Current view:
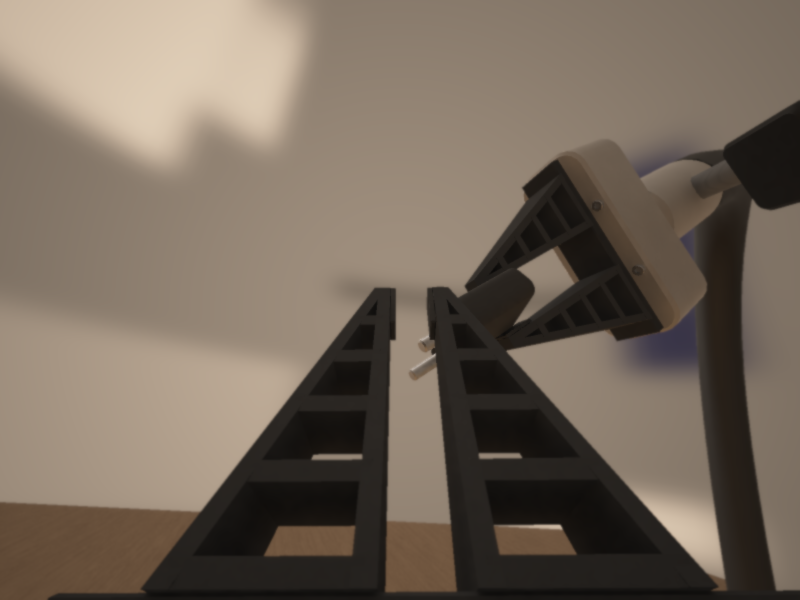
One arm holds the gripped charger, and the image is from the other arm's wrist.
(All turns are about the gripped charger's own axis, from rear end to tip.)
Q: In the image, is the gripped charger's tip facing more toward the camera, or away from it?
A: Toward
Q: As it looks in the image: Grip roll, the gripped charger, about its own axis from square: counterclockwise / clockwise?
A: Counterclockwise
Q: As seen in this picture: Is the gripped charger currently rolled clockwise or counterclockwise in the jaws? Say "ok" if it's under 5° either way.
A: Counterclockwise
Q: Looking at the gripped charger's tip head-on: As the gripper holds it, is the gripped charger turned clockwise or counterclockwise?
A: Counterclockwise
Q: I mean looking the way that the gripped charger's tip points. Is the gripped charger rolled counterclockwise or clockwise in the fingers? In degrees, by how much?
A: Clockwise, 24.8°
